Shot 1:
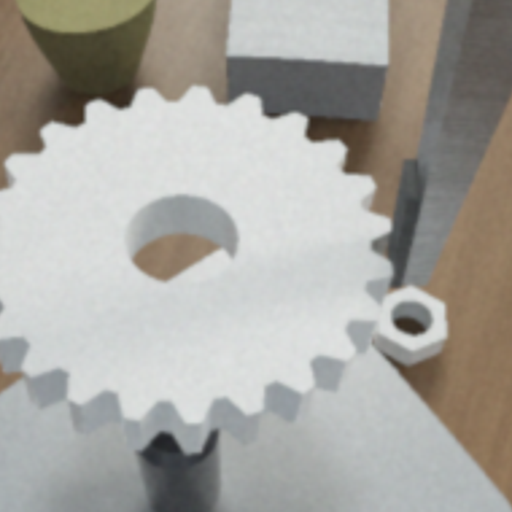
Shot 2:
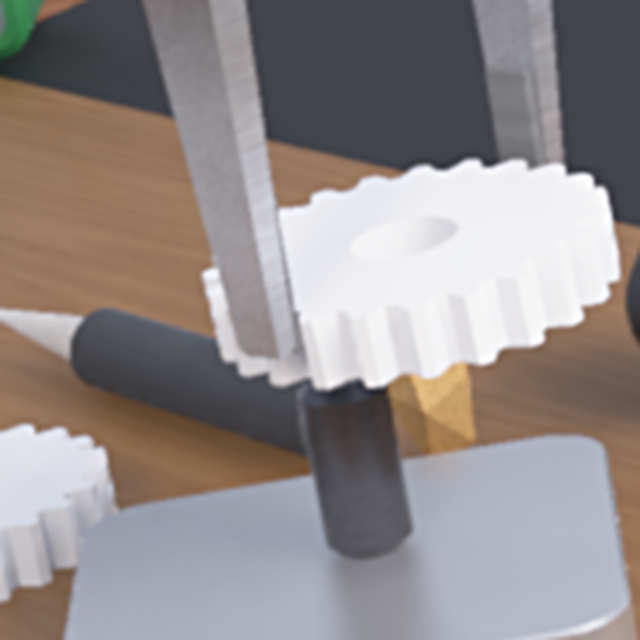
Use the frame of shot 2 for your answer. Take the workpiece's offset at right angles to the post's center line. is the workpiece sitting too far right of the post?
yes
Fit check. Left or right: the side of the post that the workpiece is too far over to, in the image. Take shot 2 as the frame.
Right
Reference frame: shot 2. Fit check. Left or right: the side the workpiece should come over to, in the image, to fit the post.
Left
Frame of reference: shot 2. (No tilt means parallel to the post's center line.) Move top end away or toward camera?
away
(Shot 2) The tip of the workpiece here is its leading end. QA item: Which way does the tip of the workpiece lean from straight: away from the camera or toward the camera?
The tip leans 2° away from the camera.
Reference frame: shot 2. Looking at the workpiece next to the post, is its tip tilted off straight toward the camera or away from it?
Its tip is tilted off away from the camera.
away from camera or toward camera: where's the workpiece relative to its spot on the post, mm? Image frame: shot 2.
toward camera, 13.1 mm
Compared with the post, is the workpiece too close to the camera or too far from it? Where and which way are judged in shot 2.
Too close
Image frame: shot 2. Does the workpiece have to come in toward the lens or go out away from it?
out
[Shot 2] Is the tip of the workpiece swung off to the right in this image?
Yes.
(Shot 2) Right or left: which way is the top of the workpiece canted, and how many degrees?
Left, 2 degrees
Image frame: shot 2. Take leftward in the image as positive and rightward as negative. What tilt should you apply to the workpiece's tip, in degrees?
2°
